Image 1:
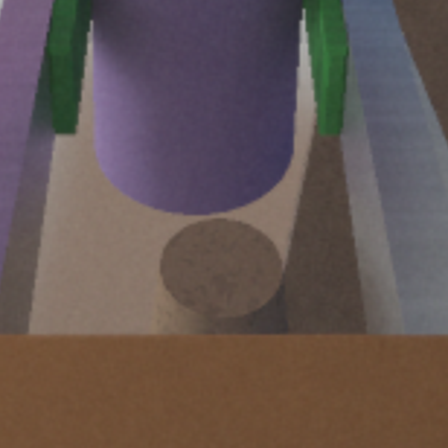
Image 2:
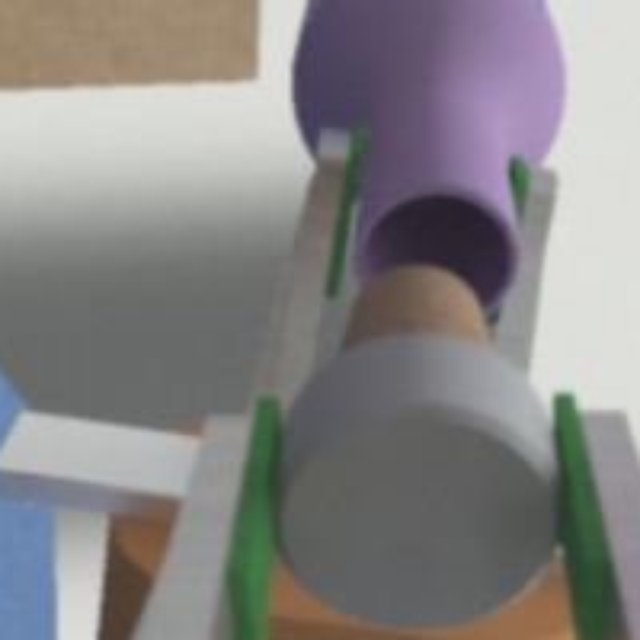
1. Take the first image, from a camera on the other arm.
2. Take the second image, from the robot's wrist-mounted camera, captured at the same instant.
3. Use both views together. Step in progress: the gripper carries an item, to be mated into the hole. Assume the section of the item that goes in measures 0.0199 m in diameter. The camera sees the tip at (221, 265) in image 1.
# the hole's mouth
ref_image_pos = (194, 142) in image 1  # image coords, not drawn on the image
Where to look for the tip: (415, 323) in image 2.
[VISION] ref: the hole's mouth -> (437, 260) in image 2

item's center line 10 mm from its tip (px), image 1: (219, 321)
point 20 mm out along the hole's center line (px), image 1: (191, 267)
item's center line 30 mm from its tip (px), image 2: (418, 480)
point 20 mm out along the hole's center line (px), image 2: (440, 337)
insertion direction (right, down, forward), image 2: [-0.03, -0.47, 0.88]
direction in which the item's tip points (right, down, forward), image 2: [-0.03, -0.47, 0.88]
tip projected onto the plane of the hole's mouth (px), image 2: (414, 234)
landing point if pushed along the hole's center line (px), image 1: (226, 122)
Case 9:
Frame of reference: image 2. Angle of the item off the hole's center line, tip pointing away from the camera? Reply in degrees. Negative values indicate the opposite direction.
0
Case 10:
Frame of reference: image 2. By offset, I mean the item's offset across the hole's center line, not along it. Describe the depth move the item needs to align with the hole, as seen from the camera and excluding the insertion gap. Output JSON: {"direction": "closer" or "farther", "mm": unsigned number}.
{"direction": "farther", "mm": 4.3}
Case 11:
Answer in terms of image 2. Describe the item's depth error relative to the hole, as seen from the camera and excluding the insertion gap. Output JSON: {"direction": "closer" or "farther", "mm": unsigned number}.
{"direction": "closer", "mm": 4.3}
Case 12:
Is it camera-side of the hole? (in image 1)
No.
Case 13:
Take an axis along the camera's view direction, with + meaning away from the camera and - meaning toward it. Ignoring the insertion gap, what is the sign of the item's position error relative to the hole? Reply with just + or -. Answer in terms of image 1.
+
